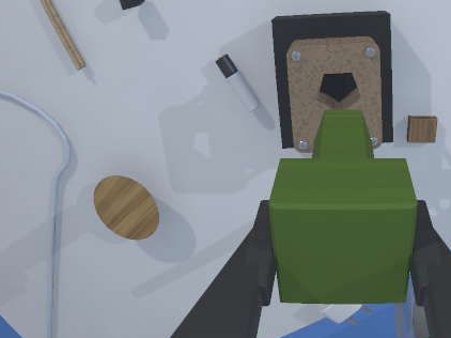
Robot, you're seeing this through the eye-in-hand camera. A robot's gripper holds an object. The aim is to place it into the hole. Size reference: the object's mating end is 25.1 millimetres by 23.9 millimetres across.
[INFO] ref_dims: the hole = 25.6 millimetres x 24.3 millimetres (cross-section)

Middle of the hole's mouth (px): (338, 91)
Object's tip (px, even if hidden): (343, 131)
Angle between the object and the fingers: 0°
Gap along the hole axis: 61.5 mm
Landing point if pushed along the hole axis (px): (339, 93)

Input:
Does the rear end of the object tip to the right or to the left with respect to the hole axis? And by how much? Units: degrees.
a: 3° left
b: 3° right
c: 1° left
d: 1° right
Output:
a

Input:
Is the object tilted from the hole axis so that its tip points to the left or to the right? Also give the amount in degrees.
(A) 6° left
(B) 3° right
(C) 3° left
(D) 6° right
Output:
B

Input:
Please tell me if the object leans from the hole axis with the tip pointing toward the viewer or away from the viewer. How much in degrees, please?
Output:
5° toward

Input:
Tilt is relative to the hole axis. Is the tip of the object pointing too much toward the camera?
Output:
Yes
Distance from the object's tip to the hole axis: 1.2 mm
